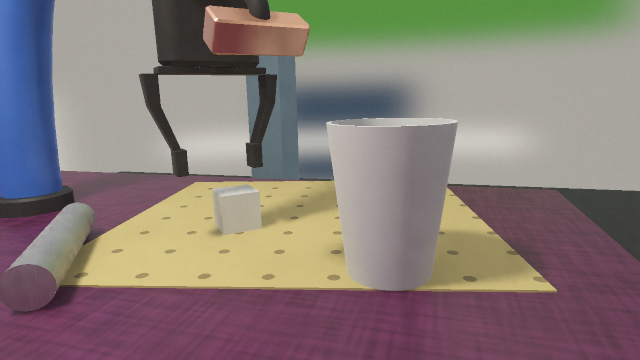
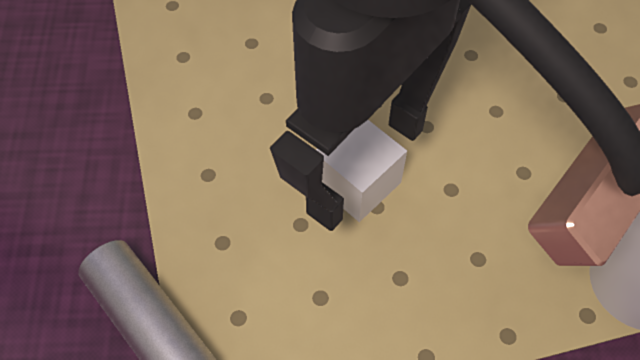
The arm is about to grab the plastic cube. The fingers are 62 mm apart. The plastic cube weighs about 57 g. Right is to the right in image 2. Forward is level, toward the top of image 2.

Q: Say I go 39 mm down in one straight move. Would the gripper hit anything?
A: Yes.
